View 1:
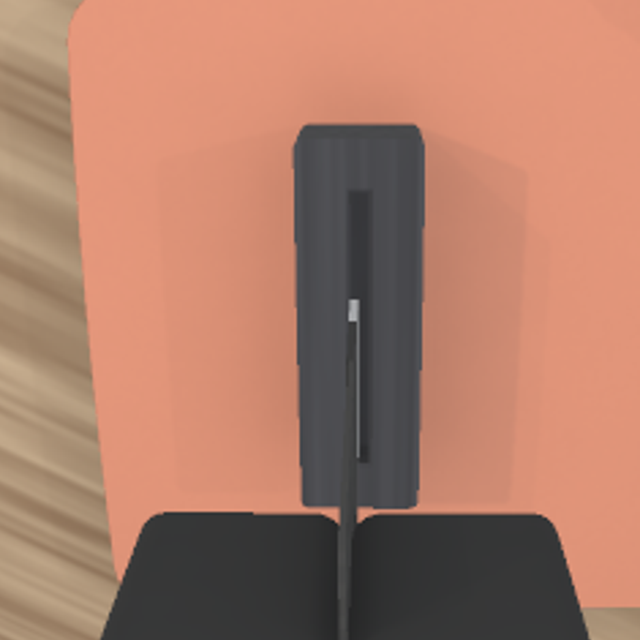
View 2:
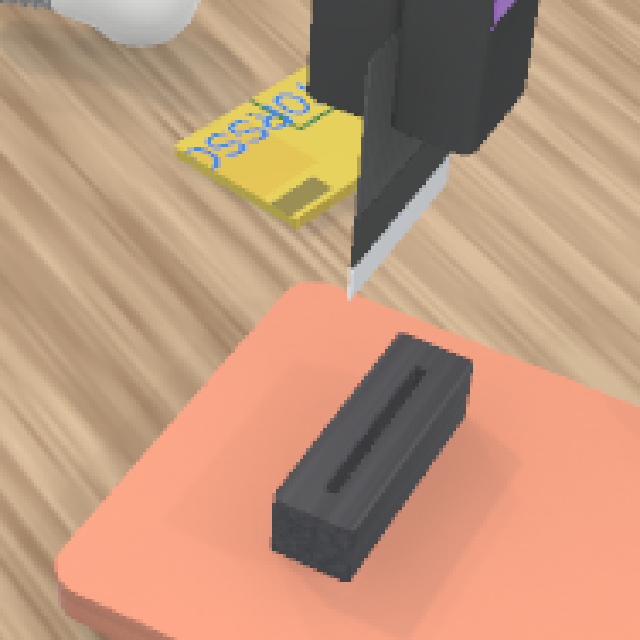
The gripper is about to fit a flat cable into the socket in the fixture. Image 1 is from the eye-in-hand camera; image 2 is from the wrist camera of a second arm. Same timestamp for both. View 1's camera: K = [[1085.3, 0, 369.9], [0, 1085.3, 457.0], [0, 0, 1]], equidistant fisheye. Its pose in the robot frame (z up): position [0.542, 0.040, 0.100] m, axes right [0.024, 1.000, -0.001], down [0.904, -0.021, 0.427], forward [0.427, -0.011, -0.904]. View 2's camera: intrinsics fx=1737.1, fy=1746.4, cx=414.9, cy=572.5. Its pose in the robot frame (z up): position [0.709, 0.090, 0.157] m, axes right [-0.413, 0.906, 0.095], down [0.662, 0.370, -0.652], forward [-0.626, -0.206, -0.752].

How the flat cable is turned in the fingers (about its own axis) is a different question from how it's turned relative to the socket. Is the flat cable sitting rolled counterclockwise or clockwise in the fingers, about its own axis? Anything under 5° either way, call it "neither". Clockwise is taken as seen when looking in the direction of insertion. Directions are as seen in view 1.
neither

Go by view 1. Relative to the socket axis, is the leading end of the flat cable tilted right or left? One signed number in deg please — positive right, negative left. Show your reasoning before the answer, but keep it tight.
Leading end at [354, 481]
10 mm back along its center line: [352, 567]
If it were straight, that would be at [352, 567]
The difference has a component of 0.0 px right
At about 19.31 px/mm, that's 0.0 / 19.31 = 0.0 mm
Its back end leans asin(0.0 / 10) = 0° that way
So: 0

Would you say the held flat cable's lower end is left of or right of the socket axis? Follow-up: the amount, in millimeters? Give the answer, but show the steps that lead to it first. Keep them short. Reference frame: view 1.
Leading end at [354, 481], socket at [359, 334]
Gap along the axis ≈ 27.5 mm
Pushed straight in, it lands at [359, 334]
Its miss has a component of 0.0 px left
Scale that way ≈ 12.02 px/mm
Offset = 0.0 / 12.02 = 0.0 mm
So: 0.0 mm
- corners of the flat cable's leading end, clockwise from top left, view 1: [350, 307], [357, 307], [358, 631], [352, 631]
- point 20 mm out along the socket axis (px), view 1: [356, 431]
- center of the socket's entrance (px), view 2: [378, 426]
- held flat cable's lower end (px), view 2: [398, 239]
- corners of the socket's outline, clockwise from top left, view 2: [416, 364], [428, 369], [336, 493], [324, 487]
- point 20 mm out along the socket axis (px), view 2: [392, 294]
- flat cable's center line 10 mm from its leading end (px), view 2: [407, 159]
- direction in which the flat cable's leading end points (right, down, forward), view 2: [-0.10, 0.65, 0.75]
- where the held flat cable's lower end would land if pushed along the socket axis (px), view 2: [378, 426]
